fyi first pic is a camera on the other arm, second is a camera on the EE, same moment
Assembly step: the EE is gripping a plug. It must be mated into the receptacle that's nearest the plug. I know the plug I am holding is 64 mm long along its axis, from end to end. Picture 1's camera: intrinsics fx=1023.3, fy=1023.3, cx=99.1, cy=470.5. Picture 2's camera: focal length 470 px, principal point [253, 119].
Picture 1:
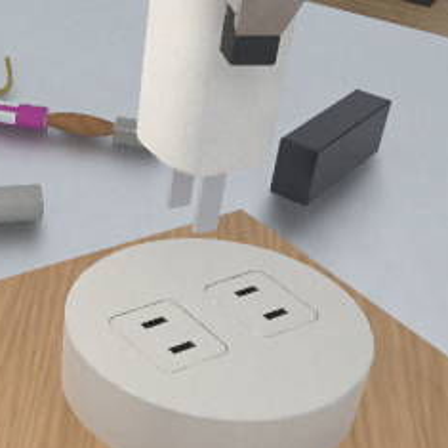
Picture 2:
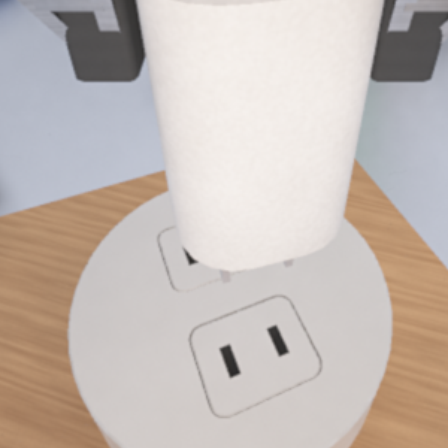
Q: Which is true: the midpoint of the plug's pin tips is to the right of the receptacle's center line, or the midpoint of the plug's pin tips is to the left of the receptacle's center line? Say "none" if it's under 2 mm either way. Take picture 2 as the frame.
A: none
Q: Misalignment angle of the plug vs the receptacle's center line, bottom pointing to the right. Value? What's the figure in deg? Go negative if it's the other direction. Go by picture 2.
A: 0
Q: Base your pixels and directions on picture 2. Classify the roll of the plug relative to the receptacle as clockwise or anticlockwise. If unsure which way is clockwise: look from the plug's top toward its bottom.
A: Clockwise
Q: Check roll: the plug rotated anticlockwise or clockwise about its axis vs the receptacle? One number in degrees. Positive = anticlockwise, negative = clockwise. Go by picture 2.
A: -7
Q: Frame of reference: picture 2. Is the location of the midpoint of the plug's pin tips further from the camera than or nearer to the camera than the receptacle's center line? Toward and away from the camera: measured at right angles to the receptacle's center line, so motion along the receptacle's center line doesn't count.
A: Further
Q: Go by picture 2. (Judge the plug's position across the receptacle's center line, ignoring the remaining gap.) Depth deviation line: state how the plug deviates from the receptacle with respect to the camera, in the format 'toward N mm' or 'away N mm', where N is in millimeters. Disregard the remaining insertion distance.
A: away 1.6 mm
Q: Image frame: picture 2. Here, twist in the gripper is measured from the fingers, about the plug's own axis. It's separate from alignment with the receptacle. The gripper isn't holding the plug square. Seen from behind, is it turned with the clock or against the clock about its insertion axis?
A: It's turned against the clock.
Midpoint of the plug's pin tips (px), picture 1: [190, 218]
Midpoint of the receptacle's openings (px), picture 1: [167, 334]
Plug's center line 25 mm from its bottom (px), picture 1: [205, 120]
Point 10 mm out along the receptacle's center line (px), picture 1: [172, 303]
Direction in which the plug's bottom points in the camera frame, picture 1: [-0.07, 0.73, 0.68]
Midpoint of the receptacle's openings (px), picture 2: [254, 350]
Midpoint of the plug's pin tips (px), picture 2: [253, 262]
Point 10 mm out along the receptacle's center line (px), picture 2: [254, 330]
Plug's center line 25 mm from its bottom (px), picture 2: [253, 175]
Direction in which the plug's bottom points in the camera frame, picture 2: [0.00, 0.77, 0.63]
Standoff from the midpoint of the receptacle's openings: 34.7 mm
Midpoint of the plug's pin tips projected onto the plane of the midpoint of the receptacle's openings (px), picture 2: [253, 343]
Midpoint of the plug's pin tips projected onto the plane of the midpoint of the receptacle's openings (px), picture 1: [173, 334]
